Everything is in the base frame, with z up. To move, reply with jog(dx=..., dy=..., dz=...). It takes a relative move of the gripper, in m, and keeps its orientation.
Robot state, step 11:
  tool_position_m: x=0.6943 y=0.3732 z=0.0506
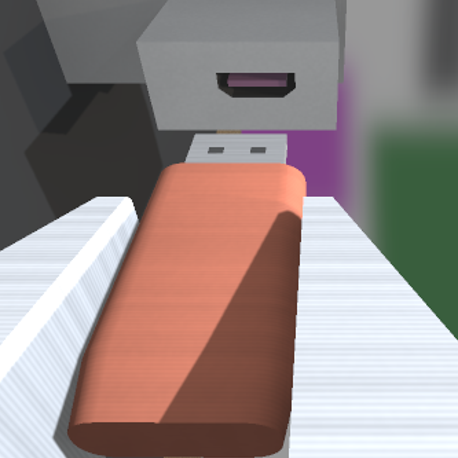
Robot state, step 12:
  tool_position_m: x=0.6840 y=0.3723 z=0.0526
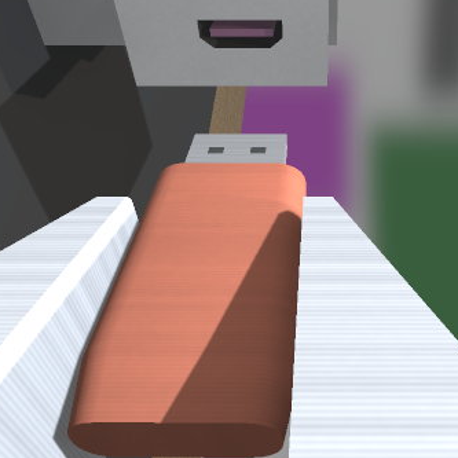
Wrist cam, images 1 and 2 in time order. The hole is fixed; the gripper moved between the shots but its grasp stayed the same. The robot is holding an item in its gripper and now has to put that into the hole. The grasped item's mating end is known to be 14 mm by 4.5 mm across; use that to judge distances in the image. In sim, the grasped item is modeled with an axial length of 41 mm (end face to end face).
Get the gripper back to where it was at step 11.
jog(dx=0.0103, dy=0.0009, dz=-0.0020)
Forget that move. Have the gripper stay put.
jog(dx=0.0000, dy=0.0000, dz=0.0000)
